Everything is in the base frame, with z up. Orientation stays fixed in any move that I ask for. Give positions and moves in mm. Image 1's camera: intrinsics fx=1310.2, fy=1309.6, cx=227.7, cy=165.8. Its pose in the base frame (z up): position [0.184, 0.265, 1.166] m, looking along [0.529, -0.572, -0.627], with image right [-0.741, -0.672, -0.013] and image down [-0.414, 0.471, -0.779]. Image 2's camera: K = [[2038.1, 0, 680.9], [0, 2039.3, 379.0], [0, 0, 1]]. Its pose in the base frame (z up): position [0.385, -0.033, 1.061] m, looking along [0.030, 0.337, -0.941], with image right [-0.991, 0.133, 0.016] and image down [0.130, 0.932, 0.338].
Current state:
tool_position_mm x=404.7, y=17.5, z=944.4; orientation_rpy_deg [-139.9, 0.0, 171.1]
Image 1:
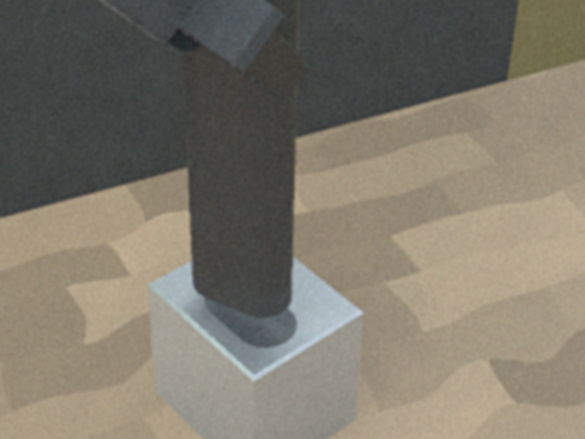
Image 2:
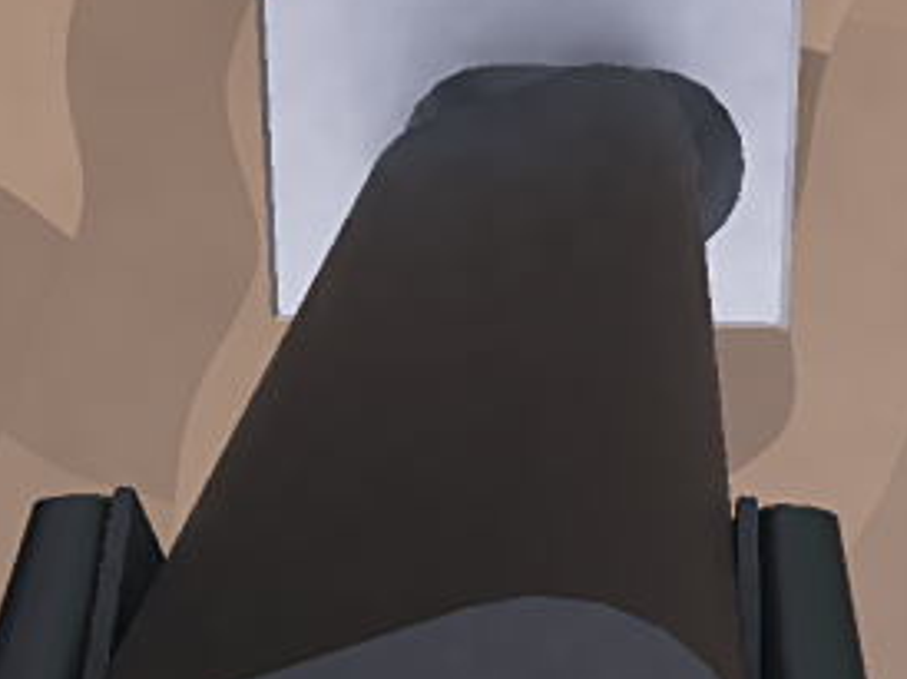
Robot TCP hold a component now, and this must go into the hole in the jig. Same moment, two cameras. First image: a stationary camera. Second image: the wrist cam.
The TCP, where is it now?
x=404.7, y=17.5, z=944.4
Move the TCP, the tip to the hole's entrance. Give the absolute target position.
x=400.5, y=17.9, z=936.4
